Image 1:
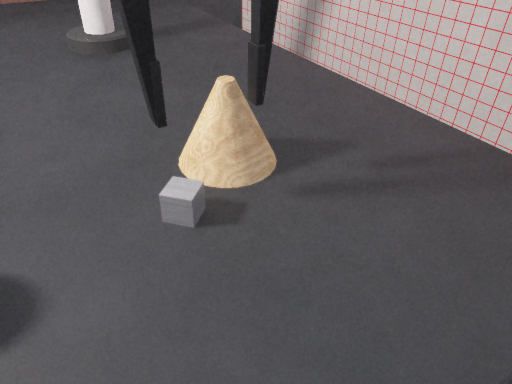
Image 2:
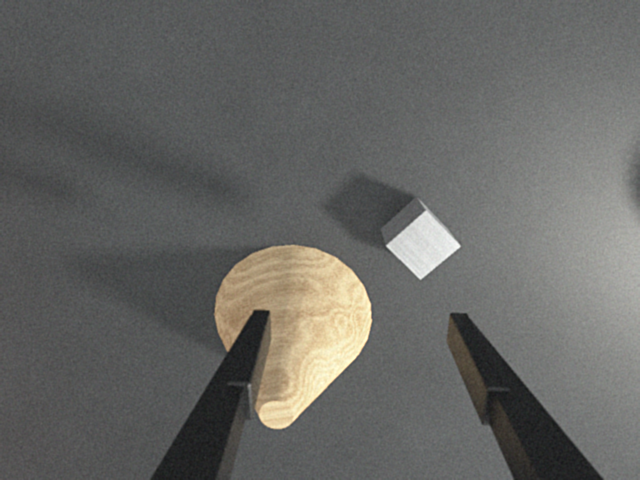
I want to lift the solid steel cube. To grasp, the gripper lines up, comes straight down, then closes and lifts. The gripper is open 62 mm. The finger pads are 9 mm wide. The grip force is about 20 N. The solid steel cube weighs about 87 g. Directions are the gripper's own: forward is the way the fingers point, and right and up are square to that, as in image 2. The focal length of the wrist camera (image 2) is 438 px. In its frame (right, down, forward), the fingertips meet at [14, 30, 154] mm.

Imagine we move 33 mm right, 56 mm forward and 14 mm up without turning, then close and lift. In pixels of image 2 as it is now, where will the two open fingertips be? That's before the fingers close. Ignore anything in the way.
[356, 234] and [492, 236]

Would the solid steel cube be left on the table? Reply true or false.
false
